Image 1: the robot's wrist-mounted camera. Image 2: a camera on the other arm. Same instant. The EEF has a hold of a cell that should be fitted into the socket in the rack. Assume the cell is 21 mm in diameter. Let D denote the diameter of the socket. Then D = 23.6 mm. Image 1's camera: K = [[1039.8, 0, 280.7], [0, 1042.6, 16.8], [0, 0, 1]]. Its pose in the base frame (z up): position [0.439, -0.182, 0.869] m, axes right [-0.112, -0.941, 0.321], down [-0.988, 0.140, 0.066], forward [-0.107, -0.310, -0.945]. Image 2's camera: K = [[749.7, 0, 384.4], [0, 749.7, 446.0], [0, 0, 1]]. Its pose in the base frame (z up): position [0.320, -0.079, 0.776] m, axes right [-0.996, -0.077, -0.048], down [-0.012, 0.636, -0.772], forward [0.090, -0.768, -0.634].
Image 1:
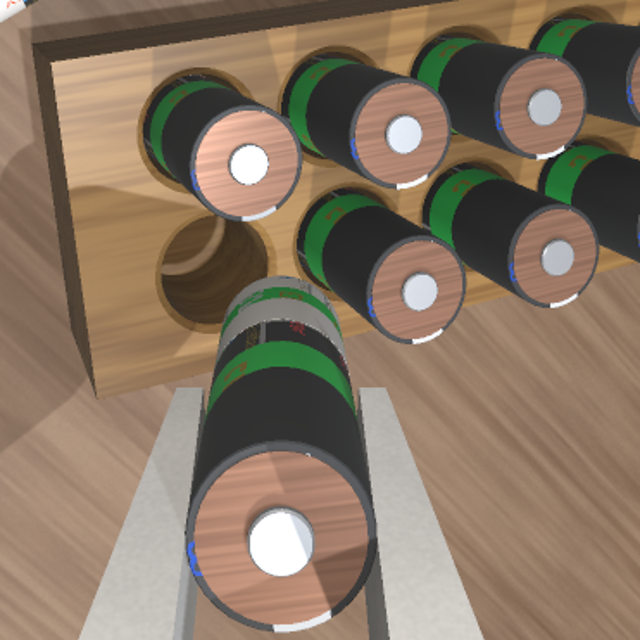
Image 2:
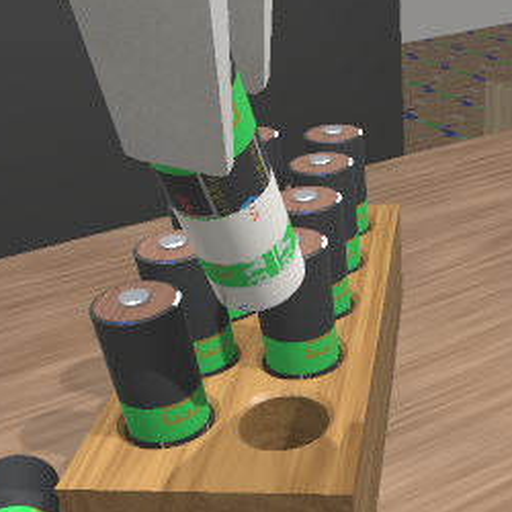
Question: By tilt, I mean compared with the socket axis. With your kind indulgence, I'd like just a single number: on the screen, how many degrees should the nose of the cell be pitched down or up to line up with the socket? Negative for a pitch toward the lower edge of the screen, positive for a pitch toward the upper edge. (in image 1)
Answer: +3.4°
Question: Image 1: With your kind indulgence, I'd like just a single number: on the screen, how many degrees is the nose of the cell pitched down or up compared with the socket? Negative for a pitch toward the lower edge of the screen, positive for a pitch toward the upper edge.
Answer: -3.4°
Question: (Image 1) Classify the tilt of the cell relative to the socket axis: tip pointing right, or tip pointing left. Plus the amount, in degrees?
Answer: right, 18.7°
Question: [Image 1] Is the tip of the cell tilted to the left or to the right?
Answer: The tip is tilted to the right.
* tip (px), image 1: (281, 334)
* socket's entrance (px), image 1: (217, 271)
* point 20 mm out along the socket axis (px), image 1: (244, 302)
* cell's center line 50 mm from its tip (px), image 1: (281, 458)
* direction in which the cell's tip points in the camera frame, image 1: [0.00, -0.01, 1.00]
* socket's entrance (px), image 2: (283, 417)
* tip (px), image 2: (260, 278)
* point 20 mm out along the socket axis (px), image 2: (271, 351)
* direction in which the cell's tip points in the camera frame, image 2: [0.17, 0.53, 0.83]
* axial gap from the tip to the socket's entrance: 38.7 mm
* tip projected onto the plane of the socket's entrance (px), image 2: (283, 415)
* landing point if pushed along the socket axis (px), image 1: (222, 269)
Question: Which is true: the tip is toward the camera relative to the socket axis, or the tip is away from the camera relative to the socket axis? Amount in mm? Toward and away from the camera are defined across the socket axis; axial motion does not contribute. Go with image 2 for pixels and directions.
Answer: away, 1.1 mm
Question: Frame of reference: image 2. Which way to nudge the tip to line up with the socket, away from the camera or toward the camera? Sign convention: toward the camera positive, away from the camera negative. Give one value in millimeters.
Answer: +1.1
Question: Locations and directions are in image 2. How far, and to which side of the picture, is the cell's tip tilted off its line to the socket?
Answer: 10.3° to the right
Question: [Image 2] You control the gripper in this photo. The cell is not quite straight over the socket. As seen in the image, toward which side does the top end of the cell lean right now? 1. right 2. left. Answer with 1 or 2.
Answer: 2
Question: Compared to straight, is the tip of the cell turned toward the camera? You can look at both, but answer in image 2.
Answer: No
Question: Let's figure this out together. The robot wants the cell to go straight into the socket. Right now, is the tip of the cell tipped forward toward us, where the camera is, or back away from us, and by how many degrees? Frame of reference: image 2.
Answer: Back away from us, 16.0 degrees.
